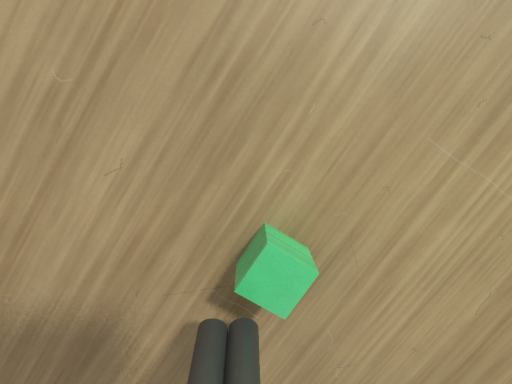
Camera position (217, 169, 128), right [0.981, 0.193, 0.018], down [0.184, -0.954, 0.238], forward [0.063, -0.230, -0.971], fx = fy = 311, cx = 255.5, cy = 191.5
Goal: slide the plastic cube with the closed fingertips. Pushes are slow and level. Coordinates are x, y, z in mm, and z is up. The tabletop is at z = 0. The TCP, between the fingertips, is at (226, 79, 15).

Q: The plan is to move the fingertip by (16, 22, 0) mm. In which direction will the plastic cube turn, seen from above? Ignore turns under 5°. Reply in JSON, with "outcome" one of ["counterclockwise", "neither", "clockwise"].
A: {"outcome": "counterclockwise"}

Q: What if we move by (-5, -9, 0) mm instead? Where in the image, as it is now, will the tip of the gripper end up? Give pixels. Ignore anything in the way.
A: (214, 351)

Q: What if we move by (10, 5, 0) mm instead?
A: (253, 330)

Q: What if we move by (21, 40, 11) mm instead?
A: (302, 272)
